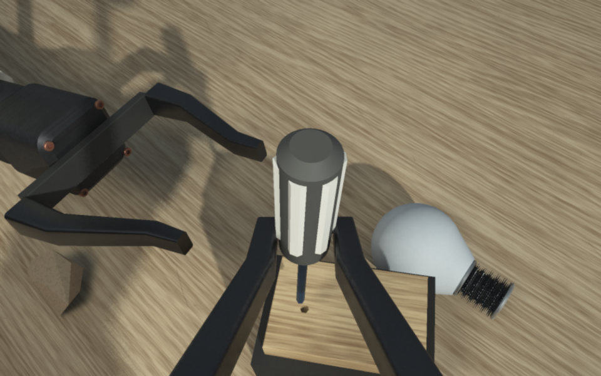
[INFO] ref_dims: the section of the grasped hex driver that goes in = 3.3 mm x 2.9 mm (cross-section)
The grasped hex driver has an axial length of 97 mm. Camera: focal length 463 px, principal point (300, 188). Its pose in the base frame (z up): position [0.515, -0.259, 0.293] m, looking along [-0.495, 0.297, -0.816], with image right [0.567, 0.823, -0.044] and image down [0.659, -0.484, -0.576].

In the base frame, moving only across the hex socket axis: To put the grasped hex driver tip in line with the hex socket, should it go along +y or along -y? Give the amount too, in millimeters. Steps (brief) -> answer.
Move right ≈ 1.3 mm, along [0.48, 0.88, 0.00]
Move to the far side ≈ 1.9 mm, along [-0.88, 0.48, 0.00]
y: 1.3 × 0.88 + 1.9 × 0.48 = 2.1 mm
Answer: +y, 2.1 mm
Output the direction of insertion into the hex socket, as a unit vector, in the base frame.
[0.00, 0.00, -1.00]
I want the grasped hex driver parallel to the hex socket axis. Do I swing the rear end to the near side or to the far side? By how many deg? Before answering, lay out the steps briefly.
Bottom at (300, 300)
50 mm back along its center line: (304, 241)
If it were straight, that would be at (293, 239)
The difference has a component of 3.0 px to the near side
At about 2.83 px/mm, that's 3.0 / 2.83 = 1.1 mm
Its rear end leans asin(1.1 / 50) = 1° that way, so its bottom points to the far side
Answer: Far side, 1 degree
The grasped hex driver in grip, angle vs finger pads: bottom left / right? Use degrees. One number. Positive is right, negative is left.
-2
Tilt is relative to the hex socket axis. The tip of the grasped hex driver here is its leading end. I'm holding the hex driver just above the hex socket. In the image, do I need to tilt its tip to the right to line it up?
Yes
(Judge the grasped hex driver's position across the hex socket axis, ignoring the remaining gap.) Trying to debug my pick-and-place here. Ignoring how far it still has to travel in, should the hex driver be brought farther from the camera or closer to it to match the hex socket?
Farther
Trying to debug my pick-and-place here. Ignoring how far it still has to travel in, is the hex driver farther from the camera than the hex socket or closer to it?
Closer
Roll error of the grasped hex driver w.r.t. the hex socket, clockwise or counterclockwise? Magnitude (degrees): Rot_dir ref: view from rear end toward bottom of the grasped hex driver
Hard to tell from this view: probably between 1 degree clockwise and 30 degrees counterclockwise. A closer look or another angle would help.
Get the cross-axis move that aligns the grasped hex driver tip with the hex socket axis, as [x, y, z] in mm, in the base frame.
[-1.1, 2.1, 0.0]
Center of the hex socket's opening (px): (304, 308)
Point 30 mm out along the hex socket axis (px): (301, 279)
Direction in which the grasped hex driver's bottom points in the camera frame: [-0.03, 0.56, 0.83]
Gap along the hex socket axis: 14.9 mm
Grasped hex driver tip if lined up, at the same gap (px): (303, 295)
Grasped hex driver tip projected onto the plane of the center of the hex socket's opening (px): (301, 313)
